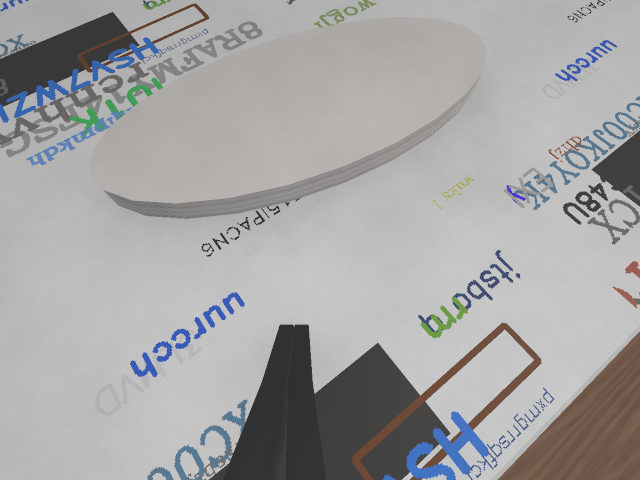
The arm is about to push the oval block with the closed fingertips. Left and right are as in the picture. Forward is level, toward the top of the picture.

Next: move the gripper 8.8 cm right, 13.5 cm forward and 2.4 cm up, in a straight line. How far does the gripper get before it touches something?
All the way

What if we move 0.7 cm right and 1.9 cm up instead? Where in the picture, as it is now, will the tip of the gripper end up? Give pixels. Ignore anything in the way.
(313, 330)

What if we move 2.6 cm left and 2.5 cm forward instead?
(227, 275)

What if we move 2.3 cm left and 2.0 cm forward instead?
(234, 287)

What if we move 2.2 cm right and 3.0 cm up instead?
(364, 322)

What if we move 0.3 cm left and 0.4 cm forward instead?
(285, 329)
